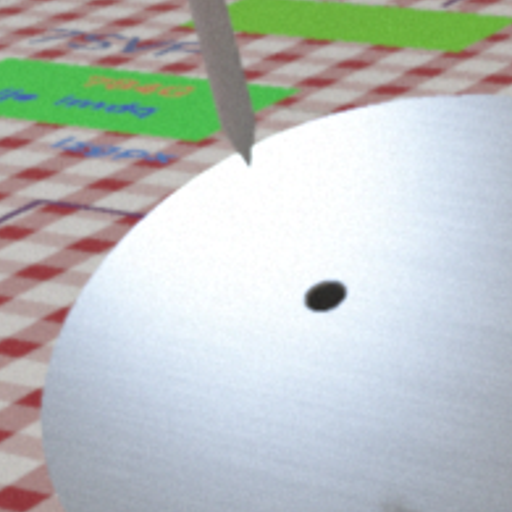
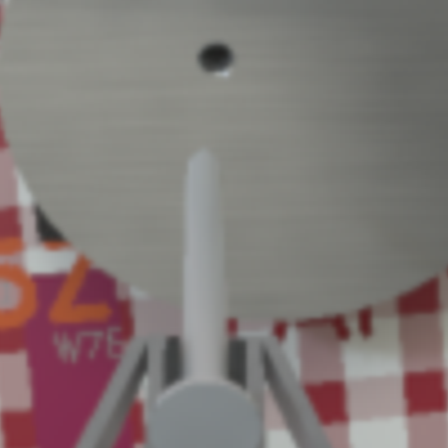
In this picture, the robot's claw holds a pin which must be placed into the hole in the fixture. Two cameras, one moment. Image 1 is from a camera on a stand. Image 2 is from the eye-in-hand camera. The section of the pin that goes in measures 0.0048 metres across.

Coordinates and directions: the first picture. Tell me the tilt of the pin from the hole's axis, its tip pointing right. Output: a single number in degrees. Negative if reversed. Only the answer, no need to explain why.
-6

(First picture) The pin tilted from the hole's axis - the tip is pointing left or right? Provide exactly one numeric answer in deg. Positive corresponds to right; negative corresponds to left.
-6

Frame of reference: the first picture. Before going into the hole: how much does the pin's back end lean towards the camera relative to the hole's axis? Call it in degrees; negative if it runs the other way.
-7
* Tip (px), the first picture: [249, 166]
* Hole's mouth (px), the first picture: [325, 295]
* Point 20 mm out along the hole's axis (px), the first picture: [286, 199]
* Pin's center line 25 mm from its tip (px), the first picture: [210, 15]
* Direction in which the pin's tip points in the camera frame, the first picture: [0.32, 0.78, 0.54]
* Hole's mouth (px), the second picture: [216, 59]
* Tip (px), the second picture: [203, 150]
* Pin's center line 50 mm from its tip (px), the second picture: [204, 303]
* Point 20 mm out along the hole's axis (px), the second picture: [218, 114]
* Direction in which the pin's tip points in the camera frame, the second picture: [0.00, -0.38, 0.92]
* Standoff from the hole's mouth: 28 mm
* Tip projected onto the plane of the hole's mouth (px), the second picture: [202, 69]
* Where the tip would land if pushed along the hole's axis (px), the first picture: [304, 302]
